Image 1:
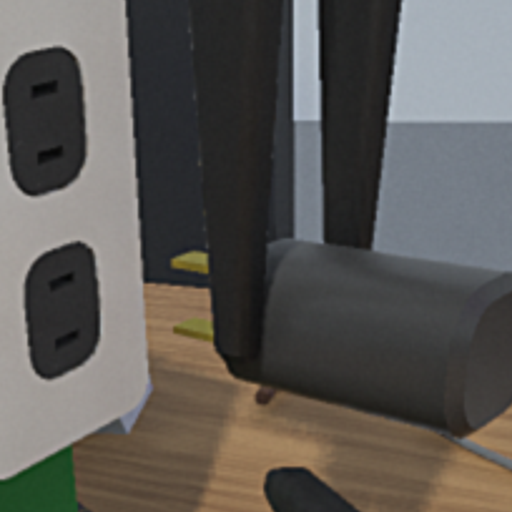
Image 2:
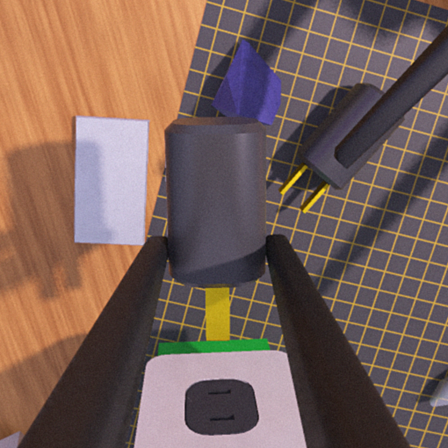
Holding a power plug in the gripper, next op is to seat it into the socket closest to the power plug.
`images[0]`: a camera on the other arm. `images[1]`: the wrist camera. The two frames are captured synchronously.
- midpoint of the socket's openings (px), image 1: (64, 311)
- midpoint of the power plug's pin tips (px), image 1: (182, 292)
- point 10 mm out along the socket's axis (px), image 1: (100, 320)
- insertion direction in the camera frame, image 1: [-0.69, -0.19, 0.70]
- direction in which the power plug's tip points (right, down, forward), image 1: [-0.69, -0.19, 0.70]
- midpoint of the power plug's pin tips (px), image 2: (218, 328)
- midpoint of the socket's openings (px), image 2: (220, 404)
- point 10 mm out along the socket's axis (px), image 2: (220, 374)
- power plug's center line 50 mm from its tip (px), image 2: (215, 152)
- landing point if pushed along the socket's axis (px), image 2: (219, 423)
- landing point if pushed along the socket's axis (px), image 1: (63, 268)
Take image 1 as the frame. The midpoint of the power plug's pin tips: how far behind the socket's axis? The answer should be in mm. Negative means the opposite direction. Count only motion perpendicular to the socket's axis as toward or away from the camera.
-3.1
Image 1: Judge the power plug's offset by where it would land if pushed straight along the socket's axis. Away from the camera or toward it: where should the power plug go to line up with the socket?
Away from it
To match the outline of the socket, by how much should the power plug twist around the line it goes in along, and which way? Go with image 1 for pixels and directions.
Anticlockwise, 3.1°.
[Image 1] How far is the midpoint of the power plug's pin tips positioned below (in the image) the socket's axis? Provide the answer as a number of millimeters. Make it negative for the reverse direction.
-8.6
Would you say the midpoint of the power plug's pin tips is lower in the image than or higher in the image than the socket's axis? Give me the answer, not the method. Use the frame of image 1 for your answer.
higher
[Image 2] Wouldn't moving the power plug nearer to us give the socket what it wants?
No
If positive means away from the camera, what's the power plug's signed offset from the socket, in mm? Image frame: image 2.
-9.1 mm
